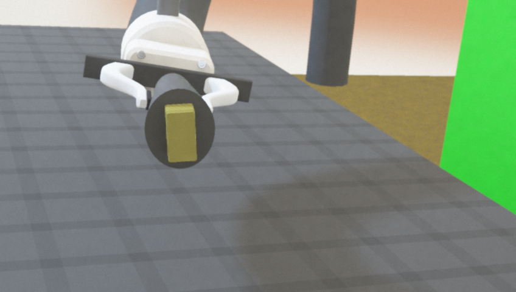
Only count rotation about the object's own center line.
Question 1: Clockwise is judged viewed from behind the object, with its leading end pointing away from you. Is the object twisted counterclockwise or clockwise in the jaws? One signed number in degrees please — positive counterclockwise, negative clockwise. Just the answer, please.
-12
